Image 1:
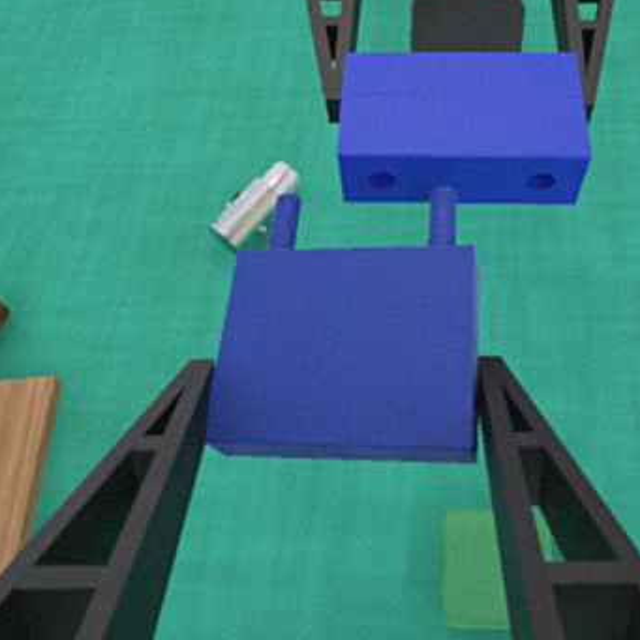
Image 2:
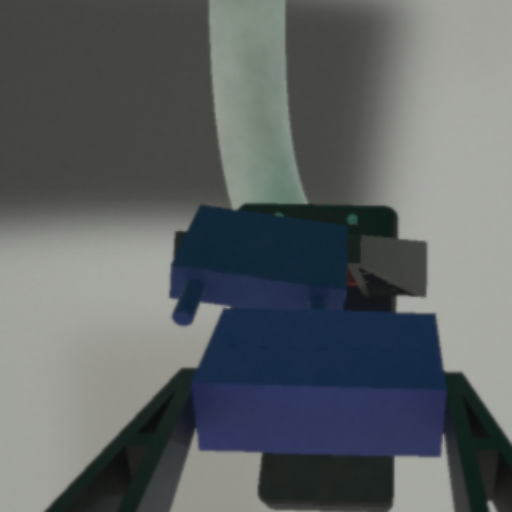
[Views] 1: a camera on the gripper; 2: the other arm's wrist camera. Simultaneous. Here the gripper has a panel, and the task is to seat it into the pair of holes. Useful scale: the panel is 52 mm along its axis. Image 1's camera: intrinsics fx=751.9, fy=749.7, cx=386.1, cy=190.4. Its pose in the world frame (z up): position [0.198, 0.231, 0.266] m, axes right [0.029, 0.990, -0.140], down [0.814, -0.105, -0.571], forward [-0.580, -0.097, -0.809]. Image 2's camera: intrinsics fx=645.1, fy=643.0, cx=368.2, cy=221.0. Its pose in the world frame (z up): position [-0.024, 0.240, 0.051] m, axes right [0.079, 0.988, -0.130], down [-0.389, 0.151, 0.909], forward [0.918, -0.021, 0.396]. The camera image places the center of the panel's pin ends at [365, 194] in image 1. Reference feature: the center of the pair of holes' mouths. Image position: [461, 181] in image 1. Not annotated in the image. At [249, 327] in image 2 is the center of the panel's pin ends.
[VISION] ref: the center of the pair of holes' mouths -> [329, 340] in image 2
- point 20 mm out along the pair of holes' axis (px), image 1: [463, 266]
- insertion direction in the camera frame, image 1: [0.03, -0.82, 0.57]

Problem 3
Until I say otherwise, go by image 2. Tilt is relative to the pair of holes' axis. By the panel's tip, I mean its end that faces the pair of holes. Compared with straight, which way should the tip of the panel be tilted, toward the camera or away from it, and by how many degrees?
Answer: Toward the camera, 2.6°

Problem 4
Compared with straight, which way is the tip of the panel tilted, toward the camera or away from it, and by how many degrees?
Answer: Away from the camera, 2.6°

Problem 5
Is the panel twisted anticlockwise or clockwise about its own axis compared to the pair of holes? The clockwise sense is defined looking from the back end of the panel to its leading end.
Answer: anticlockwise
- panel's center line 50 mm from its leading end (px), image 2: [272, 232]
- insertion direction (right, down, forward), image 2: [-0.02, 0.40, -0.92]
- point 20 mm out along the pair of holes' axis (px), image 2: [335, 298]

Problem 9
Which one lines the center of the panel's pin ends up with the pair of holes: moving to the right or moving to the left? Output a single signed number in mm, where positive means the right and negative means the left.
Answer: 20

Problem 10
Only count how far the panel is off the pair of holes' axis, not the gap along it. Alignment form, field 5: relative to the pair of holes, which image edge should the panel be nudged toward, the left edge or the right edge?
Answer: Right edge
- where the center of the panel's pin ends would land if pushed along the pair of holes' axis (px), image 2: [247, 334]

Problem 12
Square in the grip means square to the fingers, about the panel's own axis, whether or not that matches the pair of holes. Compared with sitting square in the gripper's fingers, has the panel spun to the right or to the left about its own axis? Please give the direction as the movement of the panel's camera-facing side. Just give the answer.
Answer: right
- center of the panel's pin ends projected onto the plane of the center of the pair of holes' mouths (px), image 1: [365, 183]
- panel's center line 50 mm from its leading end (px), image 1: [340, 442]

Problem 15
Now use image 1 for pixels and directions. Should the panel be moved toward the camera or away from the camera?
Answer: toward the camera

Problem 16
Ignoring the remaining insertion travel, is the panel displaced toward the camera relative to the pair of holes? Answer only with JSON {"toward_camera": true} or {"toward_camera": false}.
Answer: {"toward_camera": false}

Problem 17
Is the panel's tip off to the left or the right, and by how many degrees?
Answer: The right, 2.3°

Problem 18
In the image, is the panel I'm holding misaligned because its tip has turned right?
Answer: Yes

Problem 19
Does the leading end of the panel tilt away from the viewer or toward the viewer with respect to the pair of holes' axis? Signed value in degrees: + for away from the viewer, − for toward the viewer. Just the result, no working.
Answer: -3.2
